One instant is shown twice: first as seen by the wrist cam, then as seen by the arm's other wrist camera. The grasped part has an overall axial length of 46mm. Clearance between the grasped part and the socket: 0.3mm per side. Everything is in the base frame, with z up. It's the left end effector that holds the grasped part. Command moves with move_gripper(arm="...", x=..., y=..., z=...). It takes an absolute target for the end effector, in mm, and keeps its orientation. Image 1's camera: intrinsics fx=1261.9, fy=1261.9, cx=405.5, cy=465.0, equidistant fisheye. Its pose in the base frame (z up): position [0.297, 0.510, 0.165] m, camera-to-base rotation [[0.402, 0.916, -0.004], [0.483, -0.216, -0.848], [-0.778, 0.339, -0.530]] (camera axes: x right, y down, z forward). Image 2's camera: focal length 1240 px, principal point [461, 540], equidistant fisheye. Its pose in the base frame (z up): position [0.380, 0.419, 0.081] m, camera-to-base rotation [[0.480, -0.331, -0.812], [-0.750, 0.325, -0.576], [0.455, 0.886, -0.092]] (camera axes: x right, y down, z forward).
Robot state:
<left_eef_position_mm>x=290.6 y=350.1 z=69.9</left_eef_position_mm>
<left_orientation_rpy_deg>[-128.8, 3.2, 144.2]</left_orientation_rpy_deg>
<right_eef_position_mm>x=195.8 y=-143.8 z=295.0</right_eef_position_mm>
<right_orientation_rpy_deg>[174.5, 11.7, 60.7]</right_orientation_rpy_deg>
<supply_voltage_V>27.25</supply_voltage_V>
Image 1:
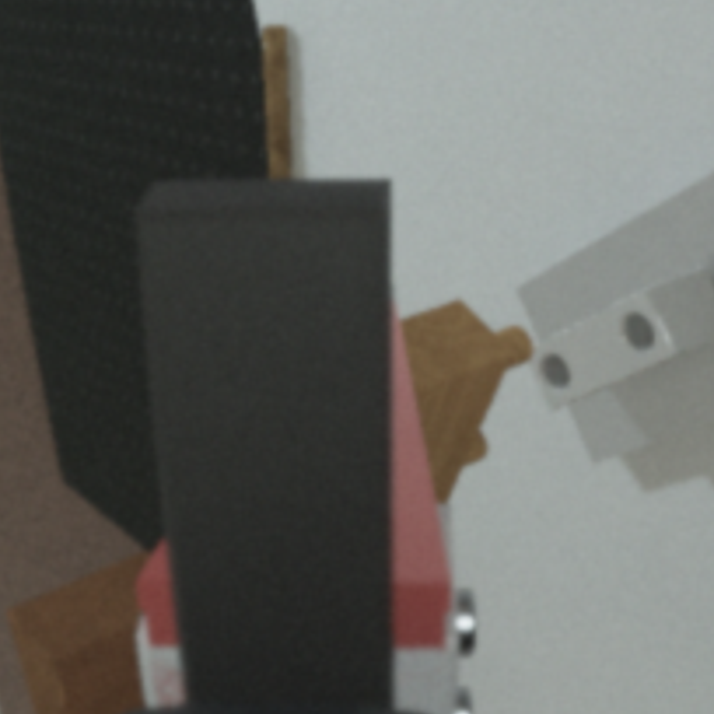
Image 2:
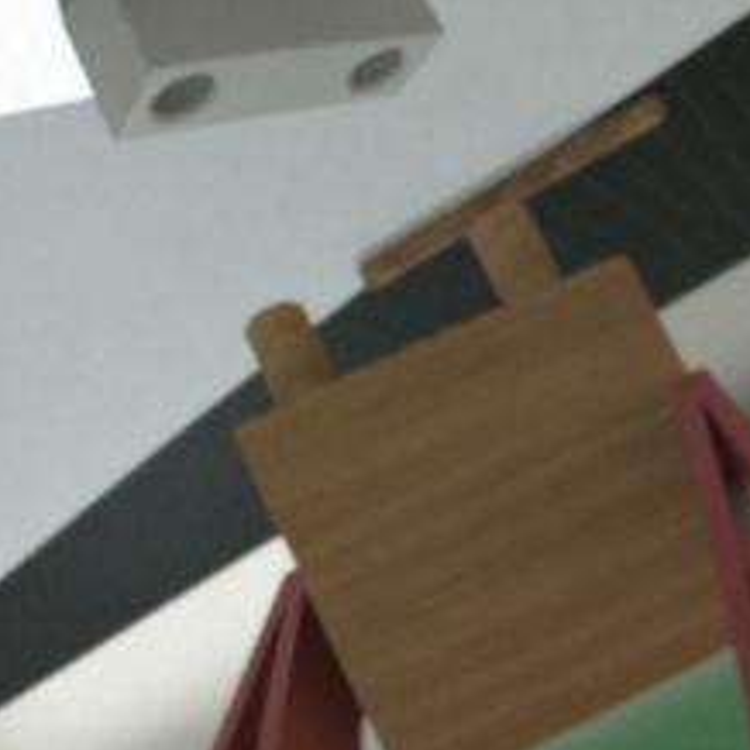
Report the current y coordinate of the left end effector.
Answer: 350.1

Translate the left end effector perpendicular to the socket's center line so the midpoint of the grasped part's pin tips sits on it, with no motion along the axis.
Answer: move_gripper(arm="left", x=290.5, y=350.1, z=69.9)

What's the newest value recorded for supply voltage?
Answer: 27.25 V
